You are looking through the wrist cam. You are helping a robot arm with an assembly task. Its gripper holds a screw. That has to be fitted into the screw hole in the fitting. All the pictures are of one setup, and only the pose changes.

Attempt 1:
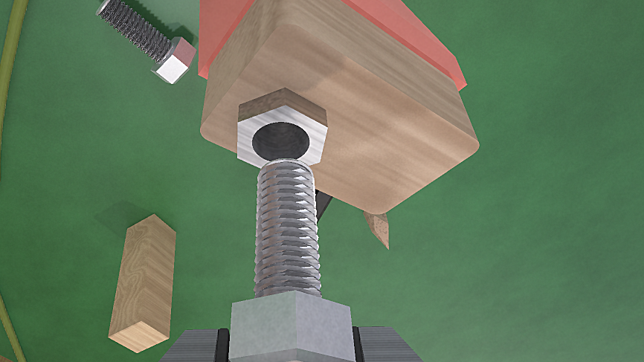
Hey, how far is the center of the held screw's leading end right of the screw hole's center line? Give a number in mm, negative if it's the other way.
+1

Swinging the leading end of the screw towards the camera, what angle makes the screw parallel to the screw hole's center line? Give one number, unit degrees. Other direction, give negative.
-1
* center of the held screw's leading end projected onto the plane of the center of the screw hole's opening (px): (285, 138)
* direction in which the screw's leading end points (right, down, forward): [0.00, -0.78, 0.62]
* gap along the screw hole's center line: 15 mm

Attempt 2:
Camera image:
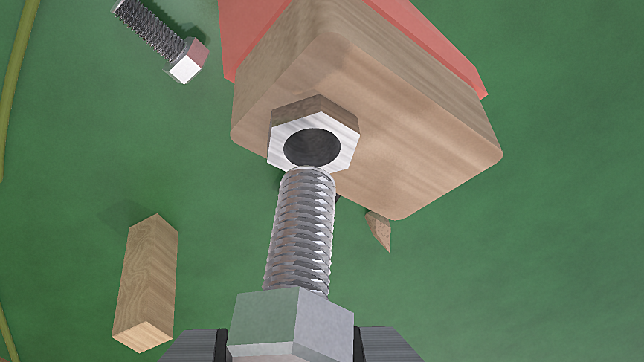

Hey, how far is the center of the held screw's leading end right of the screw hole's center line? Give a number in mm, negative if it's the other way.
-2

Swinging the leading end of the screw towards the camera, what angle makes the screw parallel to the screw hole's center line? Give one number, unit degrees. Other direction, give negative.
+4
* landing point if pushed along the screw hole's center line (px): (306, 147)
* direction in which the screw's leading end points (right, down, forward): [0.14, -0.73, 0.67]
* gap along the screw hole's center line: 14 mm

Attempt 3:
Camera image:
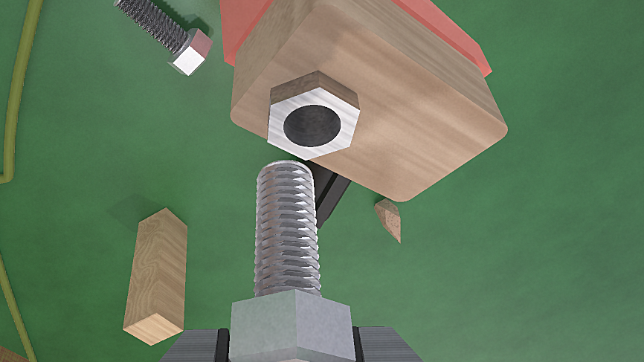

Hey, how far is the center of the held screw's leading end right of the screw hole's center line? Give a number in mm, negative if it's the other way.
-9

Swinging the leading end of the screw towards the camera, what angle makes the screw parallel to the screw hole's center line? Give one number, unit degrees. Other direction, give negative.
0
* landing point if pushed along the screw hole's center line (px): (284, 131)
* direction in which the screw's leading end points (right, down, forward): [-0.01, -0.77, 0.63]
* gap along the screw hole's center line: 18 mm

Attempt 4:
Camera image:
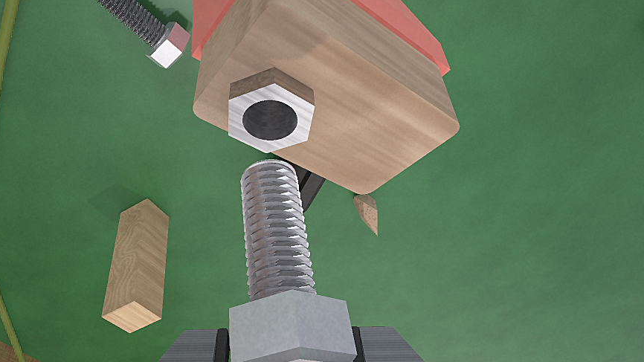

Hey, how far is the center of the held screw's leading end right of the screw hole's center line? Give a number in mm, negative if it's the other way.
0

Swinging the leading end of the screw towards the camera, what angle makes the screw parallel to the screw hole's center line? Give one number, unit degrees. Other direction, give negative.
0
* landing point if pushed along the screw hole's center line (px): (269, 115)
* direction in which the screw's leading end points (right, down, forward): [-0.10, -0.78, 0.62]
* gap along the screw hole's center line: 25 mm

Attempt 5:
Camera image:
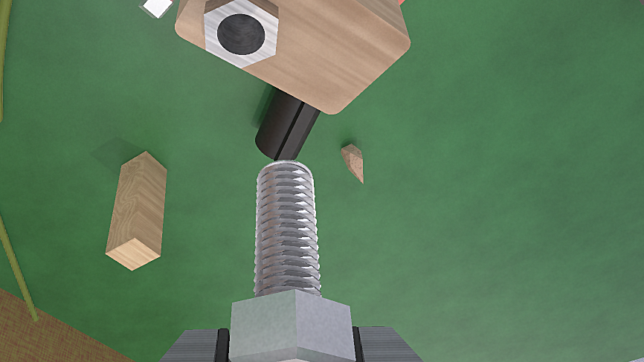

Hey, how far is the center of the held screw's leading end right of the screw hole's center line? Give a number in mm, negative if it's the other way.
+15

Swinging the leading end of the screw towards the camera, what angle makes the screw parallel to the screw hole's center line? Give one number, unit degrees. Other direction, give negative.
+3
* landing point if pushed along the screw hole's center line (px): (281, 36)
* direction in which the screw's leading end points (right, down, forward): [-0.01, -0.77, 0.63]
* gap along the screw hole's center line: 65 mm
